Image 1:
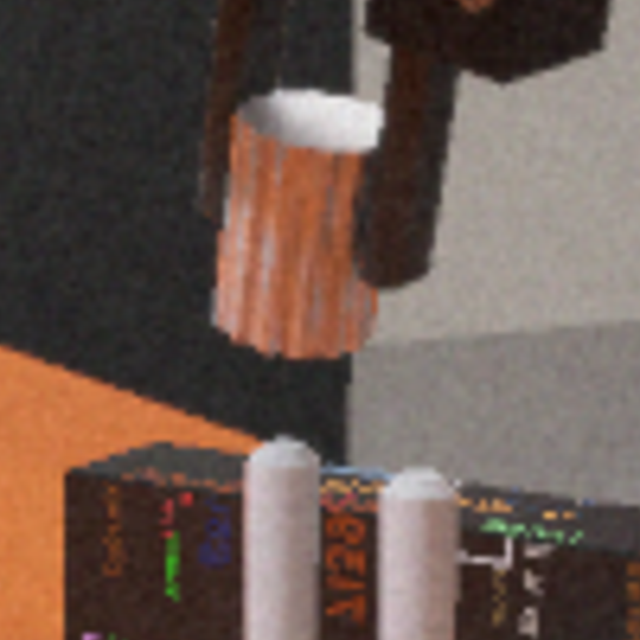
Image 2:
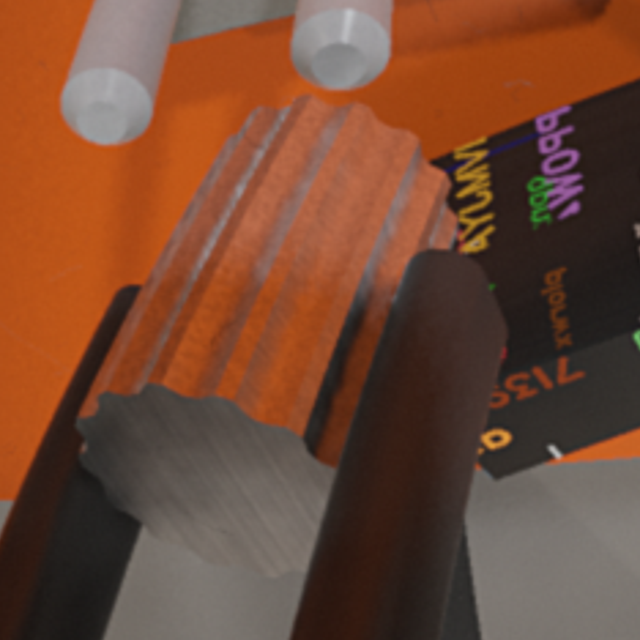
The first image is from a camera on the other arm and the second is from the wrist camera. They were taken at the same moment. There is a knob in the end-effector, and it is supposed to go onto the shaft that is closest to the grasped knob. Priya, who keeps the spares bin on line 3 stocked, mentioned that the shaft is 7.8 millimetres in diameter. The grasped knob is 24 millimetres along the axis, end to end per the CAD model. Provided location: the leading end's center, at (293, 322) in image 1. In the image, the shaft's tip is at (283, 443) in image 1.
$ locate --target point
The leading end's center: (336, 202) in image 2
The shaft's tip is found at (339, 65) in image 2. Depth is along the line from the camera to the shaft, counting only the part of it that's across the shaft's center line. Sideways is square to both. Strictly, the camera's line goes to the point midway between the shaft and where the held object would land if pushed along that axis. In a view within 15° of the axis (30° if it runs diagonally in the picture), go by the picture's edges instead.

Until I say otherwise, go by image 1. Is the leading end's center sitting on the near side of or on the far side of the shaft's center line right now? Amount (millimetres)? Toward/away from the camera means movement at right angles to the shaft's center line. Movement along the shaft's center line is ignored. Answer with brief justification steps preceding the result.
Image 1: leading end at (293, 322), shaft at (283, 443)
Image 2: leading end at (336, 202), shaft at (339, 65)
Let g be the gap along the axis, d the offset away from image 1's camera, and s the offset to the right in image 1
s ≈ 0.9 mm
In image 1 it looks 13.1 mm out along the axis: 0.98 g + 0.21 d = 13.1
In image 2 it looks 0.4 mm across the axis (right is positive): 0.89 d - 0.46 s = 0.4
Solving: g = 13.2 mm, d = 0.9 mm
=> far side, 0.9 mm

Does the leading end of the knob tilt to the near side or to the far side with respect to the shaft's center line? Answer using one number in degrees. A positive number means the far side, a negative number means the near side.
16

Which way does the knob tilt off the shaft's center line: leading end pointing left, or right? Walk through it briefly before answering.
Leading end at (293, 322)
20 mm back along its center line: (315, 151)
If it were straight, that would be at (295, 138)
The difference has a component of 19.6 px right
At about 9.41 px/mm, that's 19.6 / 9.41 = 2.1 mm
Its rear end leans asin(2.1 / 20) = 6° that way, so its leading end points left
=> left

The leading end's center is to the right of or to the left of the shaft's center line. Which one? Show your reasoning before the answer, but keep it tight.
Leading end at (293, 322), shaft at (283, 443)
Gap along the axis ≈ 13.2 mm
Pushed straight on, it lands at (292, 442)
Its miss has a component of 8.2 px right
Scale that way ≈ 9.17 px/mm
Offset = 8.2 / 9.17 = 0.9 mm
=> right
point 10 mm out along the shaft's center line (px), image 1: (284, 353)
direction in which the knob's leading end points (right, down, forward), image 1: [-0.11, 0.91, 0.40]
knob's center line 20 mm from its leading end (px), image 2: (235, 438)
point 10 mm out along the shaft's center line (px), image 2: (332, 156)
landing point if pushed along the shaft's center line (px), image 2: (343, 78)
